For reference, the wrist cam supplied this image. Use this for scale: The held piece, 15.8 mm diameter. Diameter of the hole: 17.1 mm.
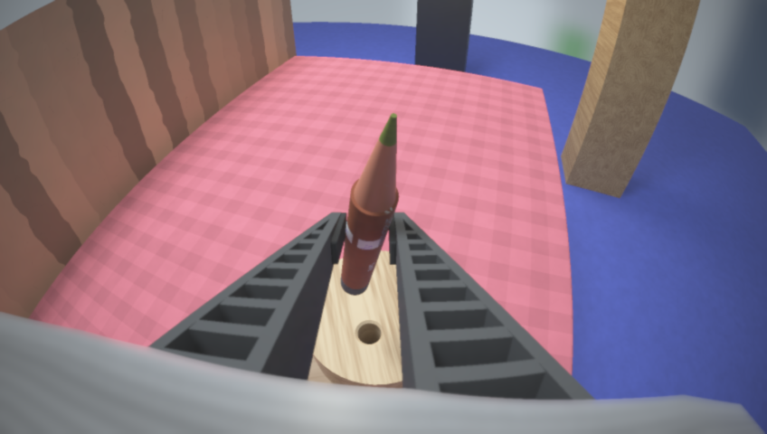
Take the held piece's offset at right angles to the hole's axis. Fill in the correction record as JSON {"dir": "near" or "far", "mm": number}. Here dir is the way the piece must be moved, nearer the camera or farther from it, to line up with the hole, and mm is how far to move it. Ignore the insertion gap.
{"dir": "near", "mm": 2}

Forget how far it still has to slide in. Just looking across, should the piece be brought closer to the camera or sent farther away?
closer

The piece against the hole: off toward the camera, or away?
away

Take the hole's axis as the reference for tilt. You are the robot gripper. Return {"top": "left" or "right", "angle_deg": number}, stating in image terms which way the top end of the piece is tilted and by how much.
{"top": "right", "angle_deg": 7}

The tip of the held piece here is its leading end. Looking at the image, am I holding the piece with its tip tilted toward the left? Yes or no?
Yes

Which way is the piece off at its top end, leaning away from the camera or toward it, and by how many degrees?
Toward the camera, 16°

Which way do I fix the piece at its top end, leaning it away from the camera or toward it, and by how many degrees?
Away from the camera, 16°

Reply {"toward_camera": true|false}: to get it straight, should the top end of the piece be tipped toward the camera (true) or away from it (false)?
{"toward_camera": false}

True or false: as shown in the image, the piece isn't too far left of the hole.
False

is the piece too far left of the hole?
yes

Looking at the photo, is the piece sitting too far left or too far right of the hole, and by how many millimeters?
Too far left, 6 mm
